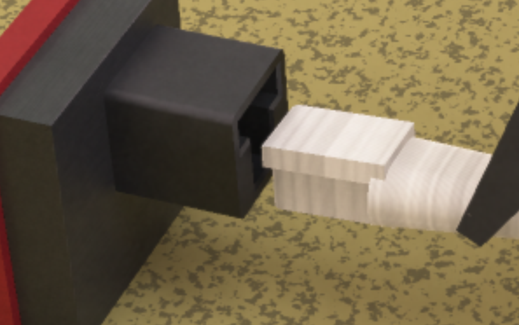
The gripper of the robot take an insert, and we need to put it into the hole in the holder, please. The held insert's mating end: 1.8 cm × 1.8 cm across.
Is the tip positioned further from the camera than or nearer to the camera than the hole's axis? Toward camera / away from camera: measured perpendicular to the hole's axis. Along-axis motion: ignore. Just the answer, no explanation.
Further
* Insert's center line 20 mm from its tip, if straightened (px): (368, 180)
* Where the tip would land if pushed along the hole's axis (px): (268, 159)
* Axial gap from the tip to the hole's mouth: 3 mm
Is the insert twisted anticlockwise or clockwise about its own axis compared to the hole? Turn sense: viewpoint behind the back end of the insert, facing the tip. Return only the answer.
Clockwise
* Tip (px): (279, 161)
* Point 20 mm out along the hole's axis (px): (352, 152)
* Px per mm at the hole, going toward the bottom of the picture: 4.8
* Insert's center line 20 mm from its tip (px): (369, 176)
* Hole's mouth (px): (262, 134)
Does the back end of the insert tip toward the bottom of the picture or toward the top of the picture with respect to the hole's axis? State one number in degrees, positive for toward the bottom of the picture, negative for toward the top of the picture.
-3
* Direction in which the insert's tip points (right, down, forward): [-0.94, -0.15, 0.30]
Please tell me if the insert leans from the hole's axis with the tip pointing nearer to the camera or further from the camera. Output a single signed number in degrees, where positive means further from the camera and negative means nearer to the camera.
0
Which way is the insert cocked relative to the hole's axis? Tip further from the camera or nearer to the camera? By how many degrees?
0 degrees
